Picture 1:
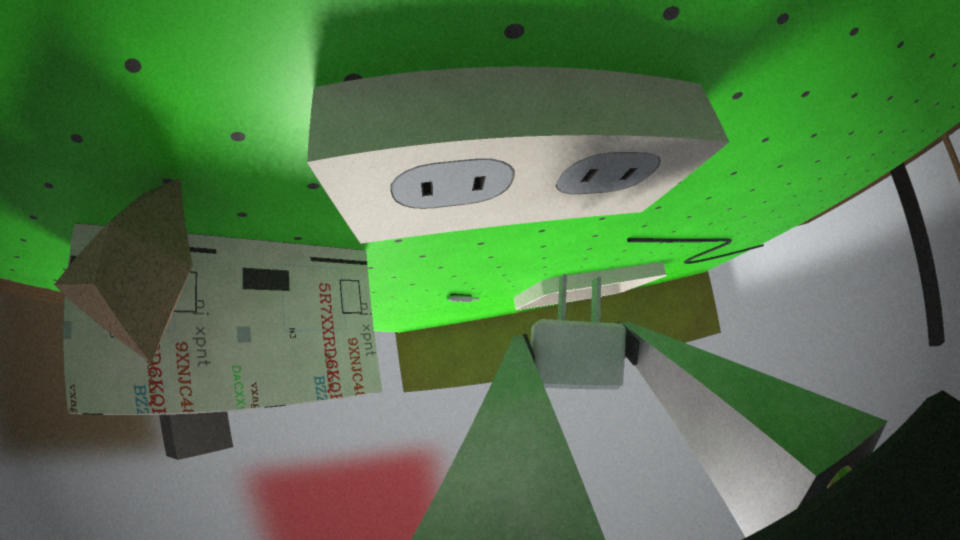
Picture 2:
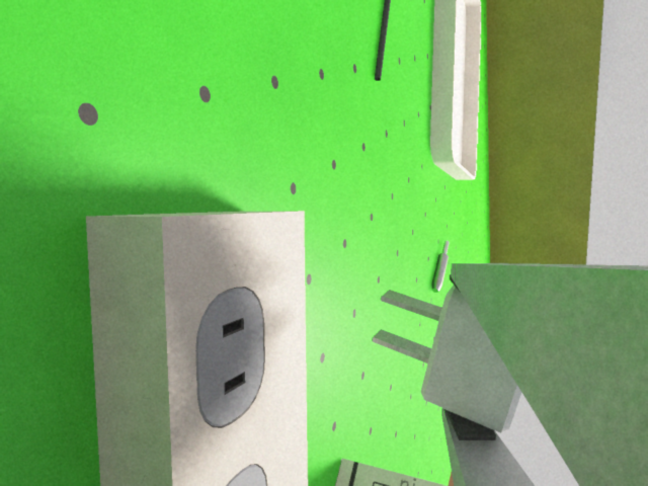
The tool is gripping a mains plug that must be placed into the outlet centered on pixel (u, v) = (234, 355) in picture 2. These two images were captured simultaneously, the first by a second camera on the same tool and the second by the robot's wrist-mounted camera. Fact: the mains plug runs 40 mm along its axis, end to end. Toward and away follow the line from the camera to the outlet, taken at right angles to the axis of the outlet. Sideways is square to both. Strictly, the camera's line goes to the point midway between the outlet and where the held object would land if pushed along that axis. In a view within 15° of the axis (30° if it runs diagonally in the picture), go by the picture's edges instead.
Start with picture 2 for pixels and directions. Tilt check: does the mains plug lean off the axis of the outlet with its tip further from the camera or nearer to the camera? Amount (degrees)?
4° nearer
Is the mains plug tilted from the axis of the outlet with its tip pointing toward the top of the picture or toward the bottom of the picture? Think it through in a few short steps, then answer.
Tip at (379, 315)
30 mm back along its center line: (487, 354)
If it were straight, that would be at (492, 327)
The difference has a component of 27.8 px toward the bottom of the picture
At about 3.99 px/mm, that's 27.8 / 3.99 = 7.0 mm
Its rear end leans asin(7.0 / 30) = 13° that way, so its tip points toward the top of the picture
Answer: up
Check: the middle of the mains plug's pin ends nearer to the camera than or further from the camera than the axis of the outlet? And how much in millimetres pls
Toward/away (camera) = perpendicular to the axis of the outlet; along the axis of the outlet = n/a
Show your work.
Picture 2: tip at (379, 315), outlet at (234, 355)
Picture 1: tip at (579, 276), outlet at (609, 174)
Let g be the gap along the axis, d the offset away from picture 2's camera, and s the offset downward in picture 2
s ≈ -14.4 mm
In picture 2 it looks 37.4 mm out along the axis: 0.81 g + 0.58 d + 0.05 s = 37.4
In picture 1 it looks -20.5 mm across the axis (right is positive): -0.78 d - 0.62 s = -20.5
Solving: g = 20.0 mm, d = 37.7 mm
Answer: 37.7 mm further
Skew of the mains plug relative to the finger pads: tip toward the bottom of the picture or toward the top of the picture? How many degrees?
10° up
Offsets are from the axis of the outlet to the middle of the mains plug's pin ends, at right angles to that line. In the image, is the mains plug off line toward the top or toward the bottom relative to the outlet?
Toward the top
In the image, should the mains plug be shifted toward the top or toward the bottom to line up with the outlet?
Toward the bottom
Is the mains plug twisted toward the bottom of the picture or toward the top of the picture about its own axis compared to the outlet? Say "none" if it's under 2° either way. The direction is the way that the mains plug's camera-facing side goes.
down
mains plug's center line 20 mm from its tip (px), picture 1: (578, 331)
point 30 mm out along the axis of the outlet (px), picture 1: (638, 281)
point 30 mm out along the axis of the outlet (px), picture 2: (359, 376)
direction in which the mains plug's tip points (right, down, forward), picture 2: [-0.87, -0.27, 0.41]
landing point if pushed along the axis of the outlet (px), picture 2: (316, 308)
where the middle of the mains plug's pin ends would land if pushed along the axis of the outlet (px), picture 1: (568, 225)
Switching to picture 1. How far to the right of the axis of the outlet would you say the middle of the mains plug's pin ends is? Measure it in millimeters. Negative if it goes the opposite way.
-17.2
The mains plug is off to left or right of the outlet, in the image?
Left
